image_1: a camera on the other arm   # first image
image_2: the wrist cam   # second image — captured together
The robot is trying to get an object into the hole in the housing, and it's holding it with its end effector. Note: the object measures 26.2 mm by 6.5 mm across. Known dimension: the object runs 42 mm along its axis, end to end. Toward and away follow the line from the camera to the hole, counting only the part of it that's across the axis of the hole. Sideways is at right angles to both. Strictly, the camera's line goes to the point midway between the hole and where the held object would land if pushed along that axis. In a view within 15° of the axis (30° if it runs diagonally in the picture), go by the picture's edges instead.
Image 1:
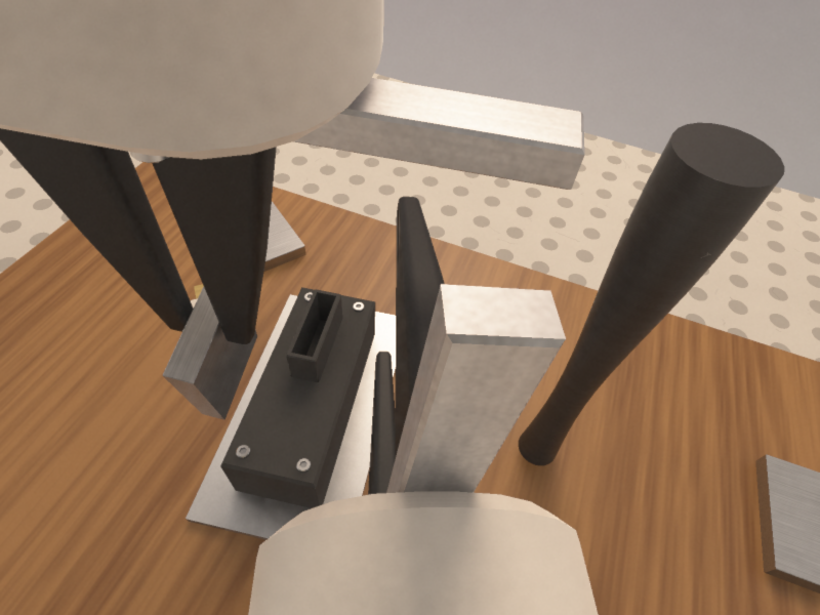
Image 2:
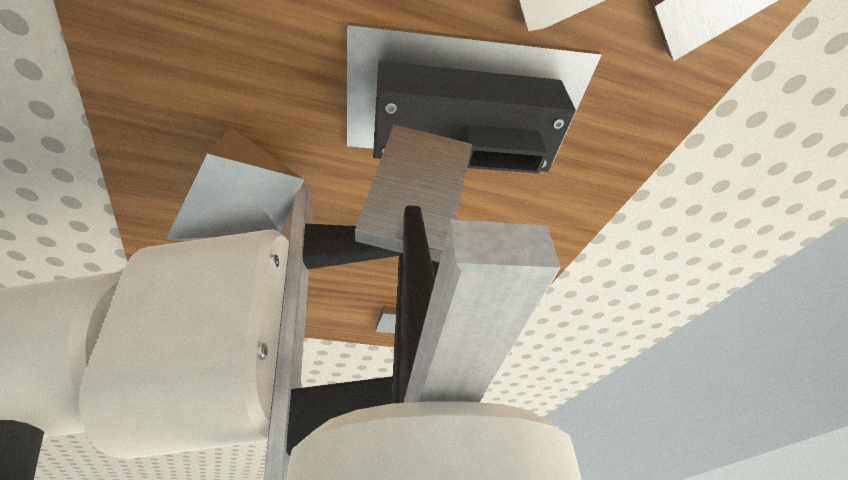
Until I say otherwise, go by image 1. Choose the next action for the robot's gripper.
Swing the object's back end 16.9° further from the camera, pivoting on its tip. Move the object 0.0288 m to the right and 0.0188 m further from the camera. Then push it straight in.
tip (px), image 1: x=231, y=373
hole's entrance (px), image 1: x=314, y=322
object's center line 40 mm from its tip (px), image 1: x=204, y=326
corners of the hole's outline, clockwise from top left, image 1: x=316, y=292, x=336, y=296, x=312, y=357, x=291, y=352
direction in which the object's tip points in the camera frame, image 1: [-0.18, 0.38, 0.91]
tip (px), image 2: x=431, y=140
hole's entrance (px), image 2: x=506, y=160
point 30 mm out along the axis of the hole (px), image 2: x=521, y=218
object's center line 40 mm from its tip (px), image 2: x=402, y=240
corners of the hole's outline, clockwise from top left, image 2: x=473, y=150, x=543, y=156, x=536, y=171, x=469, y=165
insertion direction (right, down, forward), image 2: [-0.05, -0.76, 0.65]
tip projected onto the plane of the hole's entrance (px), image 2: x=429, y=121
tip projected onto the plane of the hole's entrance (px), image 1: x=238, y=392
